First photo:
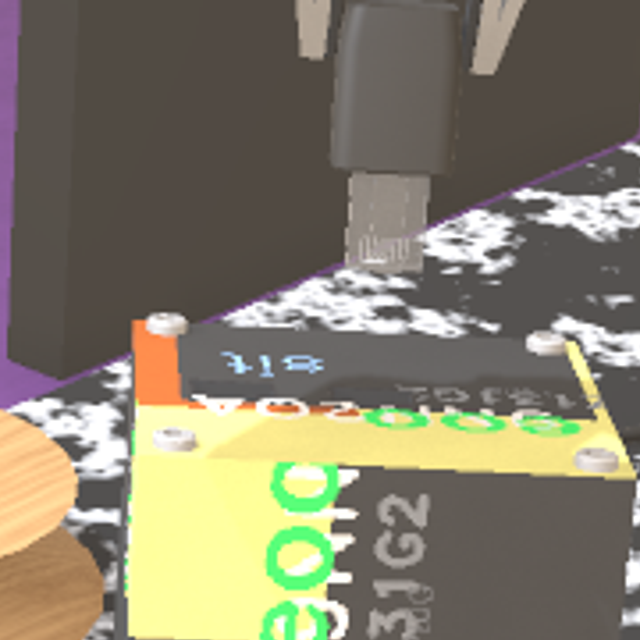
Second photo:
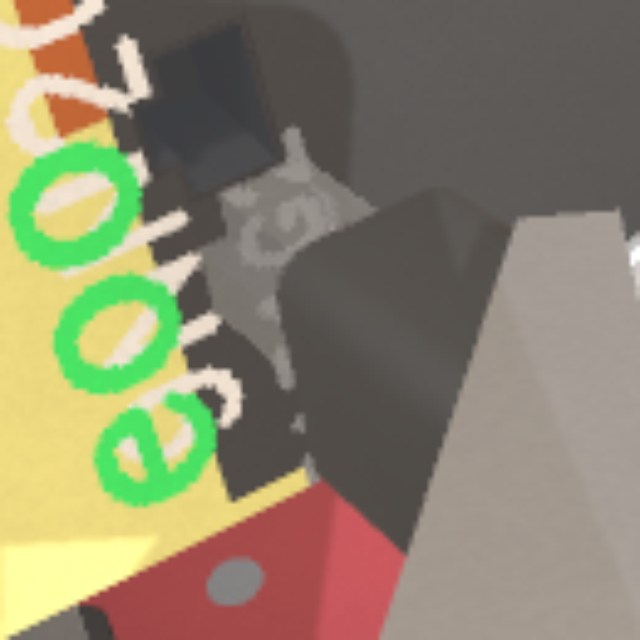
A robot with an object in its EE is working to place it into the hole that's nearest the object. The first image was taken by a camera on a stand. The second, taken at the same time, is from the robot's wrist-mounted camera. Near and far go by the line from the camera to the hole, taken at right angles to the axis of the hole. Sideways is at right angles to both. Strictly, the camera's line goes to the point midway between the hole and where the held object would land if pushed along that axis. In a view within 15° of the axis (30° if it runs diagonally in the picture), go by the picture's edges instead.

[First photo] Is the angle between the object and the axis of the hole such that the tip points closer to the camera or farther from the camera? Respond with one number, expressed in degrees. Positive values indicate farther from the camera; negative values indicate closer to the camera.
-4

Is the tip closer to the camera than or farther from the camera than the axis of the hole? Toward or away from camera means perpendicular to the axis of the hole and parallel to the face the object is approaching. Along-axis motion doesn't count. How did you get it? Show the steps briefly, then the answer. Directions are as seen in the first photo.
The first photo: tip at (383, 267), hole at (372, 395)
The second photo: tip at (275, 246), hole at (216, 110)
Let g be the gap along the axis, d the offset away from the first photo's camera, and s the offset to the right in the first photo
s ≈ 0.0 mm
In the first photo it looks 19.5 mm out along the axis: 0.96 g + 0.27 d = 19.5
In the second photo it looks 4.1 mm across the axis (down is positive): -0.84 d + 0.54 s = 4.1
Solving: g = 21.7 mm, d = -4.9 mm
So: Closer

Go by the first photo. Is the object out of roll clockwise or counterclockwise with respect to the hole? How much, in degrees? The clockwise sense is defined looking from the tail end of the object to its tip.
3° clockwise

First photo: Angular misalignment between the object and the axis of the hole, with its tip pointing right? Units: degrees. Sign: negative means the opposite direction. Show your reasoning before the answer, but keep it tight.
Tip at (383, 267)
30 mm back along its center line: (398, 67)
If it were straight, that would be at (399, 69)
The difference has a component of 1.4 px left
At about 6.67 px/mm, that's 1.4 / 6.67 = 0.2 mm
Its tail end leans asin(0.2 / 30) = 0° that way
So: 0
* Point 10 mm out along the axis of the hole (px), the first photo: (377, 333)
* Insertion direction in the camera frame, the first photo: [-0.05, 0.91, 0.42]
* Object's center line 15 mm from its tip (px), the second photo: (388, 335)
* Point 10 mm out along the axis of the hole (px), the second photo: (270, 160)
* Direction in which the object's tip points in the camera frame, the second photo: [-0.58, -0.36, 0.74]
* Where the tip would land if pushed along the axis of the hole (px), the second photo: (157, 130)
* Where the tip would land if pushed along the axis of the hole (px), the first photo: (372, 404)

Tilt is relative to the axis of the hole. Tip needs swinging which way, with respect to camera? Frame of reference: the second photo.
Away from the camera.

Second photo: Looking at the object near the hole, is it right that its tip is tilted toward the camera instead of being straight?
Yes
